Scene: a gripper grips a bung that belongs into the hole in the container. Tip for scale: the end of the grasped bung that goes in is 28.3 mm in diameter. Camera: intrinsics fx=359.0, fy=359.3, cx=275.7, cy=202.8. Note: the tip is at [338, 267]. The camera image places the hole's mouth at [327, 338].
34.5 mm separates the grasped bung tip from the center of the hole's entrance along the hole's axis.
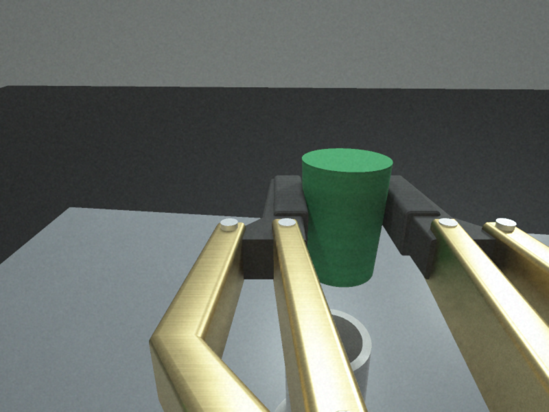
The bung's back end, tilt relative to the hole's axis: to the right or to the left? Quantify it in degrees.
right, 1 degree
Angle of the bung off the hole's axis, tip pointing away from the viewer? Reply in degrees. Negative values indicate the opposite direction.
-3
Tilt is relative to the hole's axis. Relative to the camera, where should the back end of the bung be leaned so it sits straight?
Toward the camera
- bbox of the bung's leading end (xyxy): [304, 250, 373, 287]
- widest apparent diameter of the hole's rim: 71 px
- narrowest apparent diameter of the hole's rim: 53 px
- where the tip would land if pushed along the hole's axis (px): [334, 334]
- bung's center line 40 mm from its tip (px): [345, 166]
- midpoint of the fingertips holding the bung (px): [337, 193]
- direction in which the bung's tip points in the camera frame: [0.00, 0.93, 0.38]
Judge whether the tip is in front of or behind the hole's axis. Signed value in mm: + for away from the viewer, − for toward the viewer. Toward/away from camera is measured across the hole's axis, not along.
+2.5
